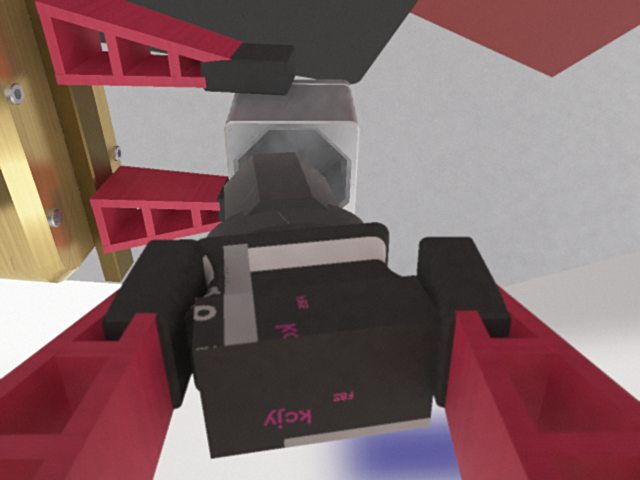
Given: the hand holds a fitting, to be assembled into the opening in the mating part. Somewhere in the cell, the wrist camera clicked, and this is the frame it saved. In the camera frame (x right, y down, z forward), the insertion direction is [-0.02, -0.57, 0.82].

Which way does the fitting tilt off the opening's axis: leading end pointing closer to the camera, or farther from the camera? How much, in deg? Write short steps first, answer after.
If it were straight, the fitting would be seen about 31° from end-on
It's seen about 24° from end-on
Its back end leans 31 - 24 = 7° closer to the camera, so its leading end points farther from the camera
Final answer: Farther, 7 deg
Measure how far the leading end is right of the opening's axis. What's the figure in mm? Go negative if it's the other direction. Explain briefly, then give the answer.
Leading end at [276, 198], opening at [292, 182]
Gap along the axis ≈ 4.4 mm
Pushed straight in, it lands at [276, 189]
Its miss has a component of 15.7 px left
Scale that way ≈ 4.24 px/mm
Offset = 15.7 / 4.24 = 3.7 mm
Final answer: -3.7
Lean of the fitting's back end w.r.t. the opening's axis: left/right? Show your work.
Leading end at [276, 198]
50 mm back along its center line: [308, 333]
If it were straight, that would be at [261, 365]
The difference has a component of 44.3 px right
At about 6.63 px/mm, that's 44.3 / 6.63 = 6.7 mm
Its back end leans asin(6.7 / 50) = 8° that way, so its leading end points left
Final answer: Right
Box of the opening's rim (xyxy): [238, 131, 346, 226]
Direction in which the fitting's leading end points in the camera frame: [-0.17, -0.47, 0.87]
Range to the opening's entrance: 12.6 cm
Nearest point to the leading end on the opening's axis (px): [292, 191]
